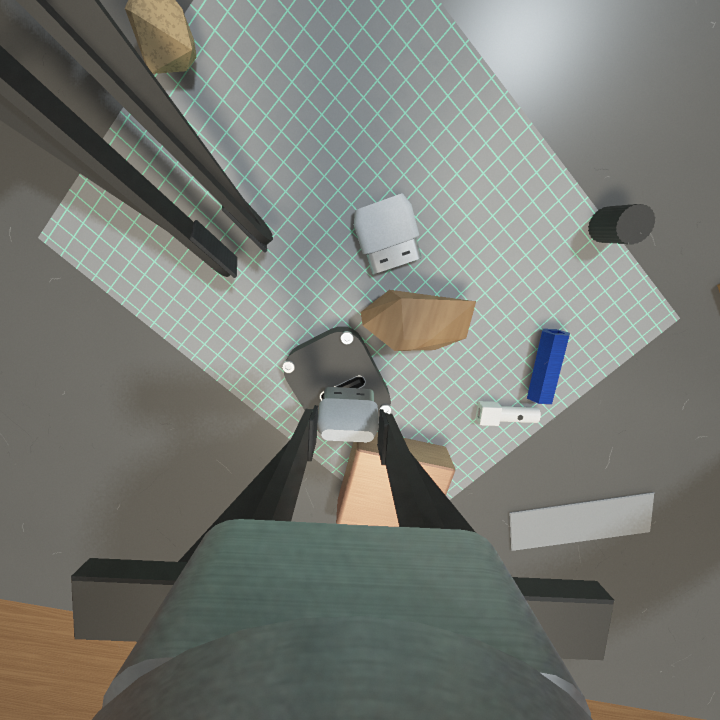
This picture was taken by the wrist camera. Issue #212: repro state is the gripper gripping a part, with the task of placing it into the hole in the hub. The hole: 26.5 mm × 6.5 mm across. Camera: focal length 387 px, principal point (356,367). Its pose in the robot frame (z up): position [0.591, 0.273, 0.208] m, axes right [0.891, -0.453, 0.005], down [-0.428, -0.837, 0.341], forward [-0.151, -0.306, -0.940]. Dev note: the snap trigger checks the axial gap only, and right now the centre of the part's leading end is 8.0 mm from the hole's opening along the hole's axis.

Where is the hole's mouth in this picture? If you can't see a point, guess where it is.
(342,389)

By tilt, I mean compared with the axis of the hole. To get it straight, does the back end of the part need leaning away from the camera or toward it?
Toward the camera

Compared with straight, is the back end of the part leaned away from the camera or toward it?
Away from the camera

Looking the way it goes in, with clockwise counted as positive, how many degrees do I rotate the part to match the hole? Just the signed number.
-30.6

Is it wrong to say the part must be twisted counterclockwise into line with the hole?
No

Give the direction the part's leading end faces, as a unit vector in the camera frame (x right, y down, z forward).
[0.00, -0.59, 0.81]

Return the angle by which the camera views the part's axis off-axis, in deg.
39.6°

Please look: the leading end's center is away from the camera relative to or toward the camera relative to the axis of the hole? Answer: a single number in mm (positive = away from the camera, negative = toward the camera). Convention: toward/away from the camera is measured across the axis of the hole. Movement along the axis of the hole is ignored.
-2.0

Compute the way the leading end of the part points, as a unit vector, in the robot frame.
[0.13, 0.24, -0.96]

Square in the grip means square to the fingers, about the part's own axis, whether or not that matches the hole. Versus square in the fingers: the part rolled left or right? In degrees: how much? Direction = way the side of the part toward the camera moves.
Right, 0.1°

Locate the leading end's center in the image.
(349,392)

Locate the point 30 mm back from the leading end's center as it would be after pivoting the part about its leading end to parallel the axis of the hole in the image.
(348,418)

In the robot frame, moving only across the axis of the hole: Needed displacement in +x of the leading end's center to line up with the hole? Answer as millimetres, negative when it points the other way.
-4.0

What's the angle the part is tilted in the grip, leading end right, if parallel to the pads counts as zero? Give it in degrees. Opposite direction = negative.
-0.5

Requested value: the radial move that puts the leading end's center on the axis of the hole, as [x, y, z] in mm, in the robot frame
[-4.0, 0.0, 0.0]

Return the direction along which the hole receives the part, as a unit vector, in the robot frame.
[0.00, 0.00, -1.00]

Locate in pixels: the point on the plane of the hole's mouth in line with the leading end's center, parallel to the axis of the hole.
(349,386)

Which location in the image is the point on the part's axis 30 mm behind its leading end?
(347,433)
